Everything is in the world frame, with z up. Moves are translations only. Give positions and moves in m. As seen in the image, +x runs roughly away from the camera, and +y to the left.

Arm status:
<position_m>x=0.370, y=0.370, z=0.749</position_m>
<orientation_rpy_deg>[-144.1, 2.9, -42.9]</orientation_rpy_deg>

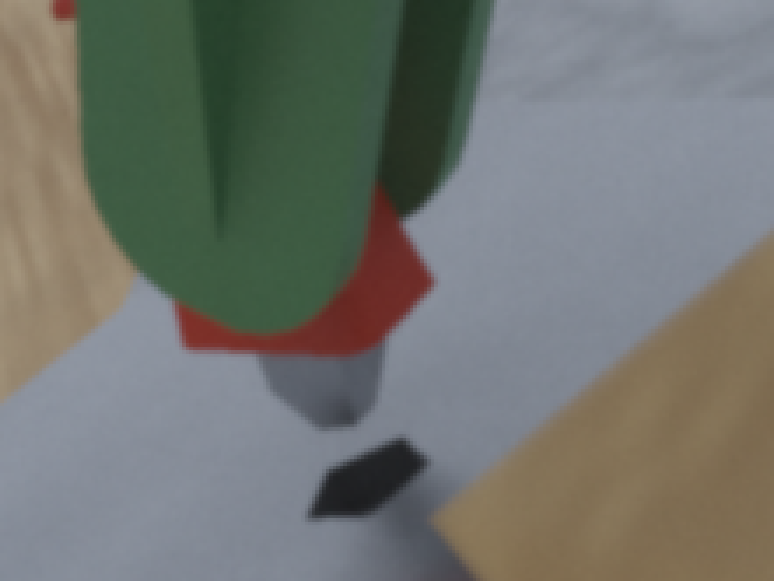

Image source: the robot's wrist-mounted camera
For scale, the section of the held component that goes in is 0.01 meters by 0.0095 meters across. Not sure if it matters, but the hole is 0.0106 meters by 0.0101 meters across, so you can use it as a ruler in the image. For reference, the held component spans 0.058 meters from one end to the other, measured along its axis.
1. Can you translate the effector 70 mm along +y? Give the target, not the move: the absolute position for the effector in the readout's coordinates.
x=0.370, y=0.440, z=0.749
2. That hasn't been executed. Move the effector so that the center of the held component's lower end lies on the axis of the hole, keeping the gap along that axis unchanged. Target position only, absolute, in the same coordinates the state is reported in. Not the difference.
x=0.365, y=0.371, z=0.749
